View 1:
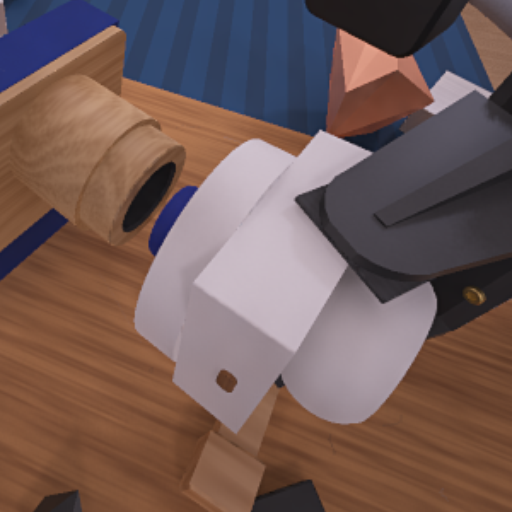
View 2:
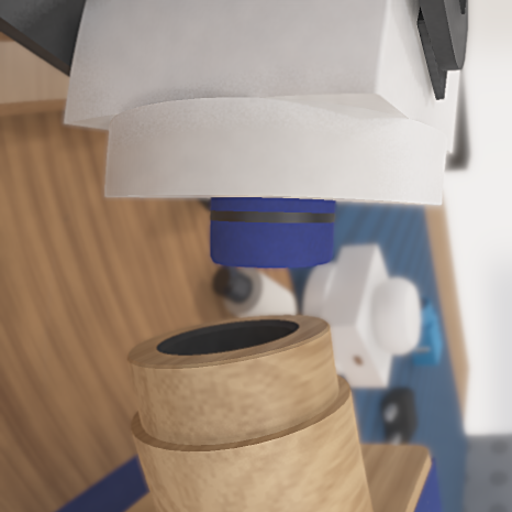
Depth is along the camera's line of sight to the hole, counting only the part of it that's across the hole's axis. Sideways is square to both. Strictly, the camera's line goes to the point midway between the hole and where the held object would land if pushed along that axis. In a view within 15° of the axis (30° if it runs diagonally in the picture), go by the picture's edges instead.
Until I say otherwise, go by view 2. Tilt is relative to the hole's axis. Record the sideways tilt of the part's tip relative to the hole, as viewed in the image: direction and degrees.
Left, 6°
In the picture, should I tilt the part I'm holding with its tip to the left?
No
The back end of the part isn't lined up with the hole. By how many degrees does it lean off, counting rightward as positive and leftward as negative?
+6°
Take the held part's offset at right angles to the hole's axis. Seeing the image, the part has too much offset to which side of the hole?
The right
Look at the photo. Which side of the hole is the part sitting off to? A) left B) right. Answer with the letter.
B
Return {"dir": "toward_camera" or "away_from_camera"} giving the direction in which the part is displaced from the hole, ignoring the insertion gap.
{"dir": "away_from_camera"}
